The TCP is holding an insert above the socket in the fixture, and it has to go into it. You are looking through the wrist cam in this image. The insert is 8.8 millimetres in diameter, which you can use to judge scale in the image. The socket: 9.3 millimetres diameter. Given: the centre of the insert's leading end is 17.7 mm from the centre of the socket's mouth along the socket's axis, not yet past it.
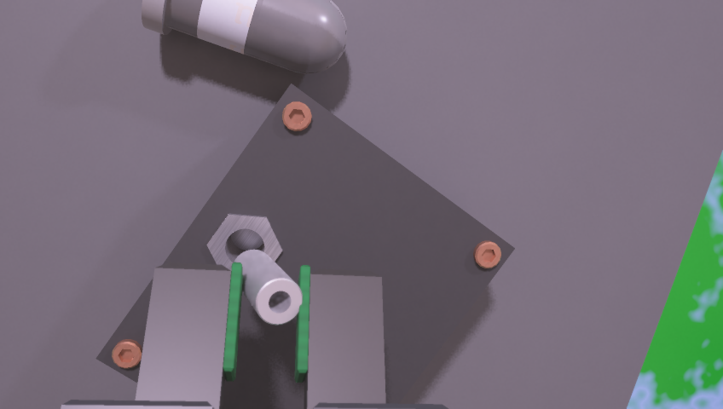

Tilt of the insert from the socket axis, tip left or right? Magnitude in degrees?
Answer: 15° left

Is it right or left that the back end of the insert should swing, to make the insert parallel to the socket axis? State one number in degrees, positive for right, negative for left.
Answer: -15

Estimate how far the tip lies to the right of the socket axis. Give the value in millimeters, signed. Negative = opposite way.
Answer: 3

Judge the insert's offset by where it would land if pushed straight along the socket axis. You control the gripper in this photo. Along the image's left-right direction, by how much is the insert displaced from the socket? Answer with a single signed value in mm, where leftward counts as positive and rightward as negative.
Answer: -3 mm

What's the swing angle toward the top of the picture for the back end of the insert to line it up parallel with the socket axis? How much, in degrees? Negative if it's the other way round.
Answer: 1

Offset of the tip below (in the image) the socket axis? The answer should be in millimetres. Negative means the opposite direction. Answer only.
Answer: 1

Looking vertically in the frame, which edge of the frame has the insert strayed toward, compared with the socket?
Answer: The bottom edge

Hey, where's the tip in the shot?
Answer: (252, 269)

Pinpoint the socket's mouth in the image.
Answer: (244, 247)

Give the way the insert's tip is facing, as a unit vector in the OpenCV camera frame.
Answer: [-0.38, -0.17, 0.91]

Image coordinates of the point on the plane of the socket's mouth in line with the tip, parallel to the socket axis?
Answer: (255, 250)

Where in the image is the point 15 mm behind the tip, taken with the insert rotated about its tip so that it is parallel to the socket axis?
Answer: (249, 290)
